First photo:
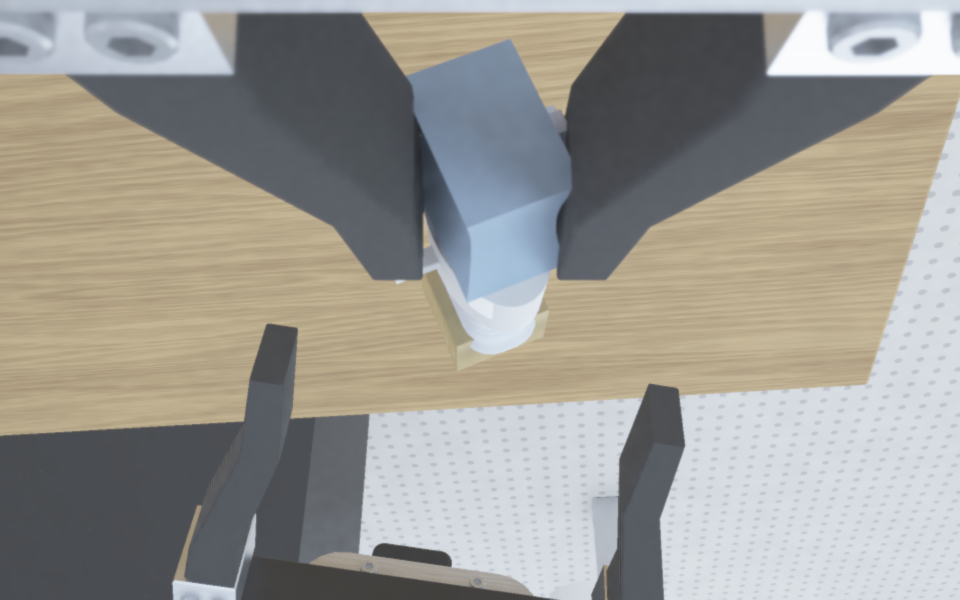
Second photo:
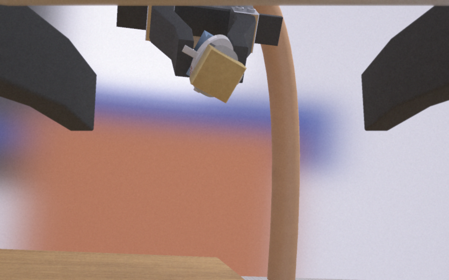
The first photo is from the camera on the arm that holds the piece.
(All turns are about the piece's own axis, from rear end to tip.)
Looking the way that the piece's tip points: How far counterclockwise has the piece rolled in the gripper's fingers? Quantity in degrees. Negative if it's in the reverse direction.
23

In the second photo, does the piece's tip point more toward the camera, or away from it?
toward

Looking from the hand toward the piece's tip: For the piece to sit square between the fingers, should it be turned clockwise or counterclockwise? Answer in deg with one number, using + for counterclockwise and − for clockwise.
-23

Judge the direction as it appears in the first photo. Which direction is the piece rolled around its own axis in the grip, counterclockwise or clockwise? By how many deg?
counterclockwise, 23 degrees
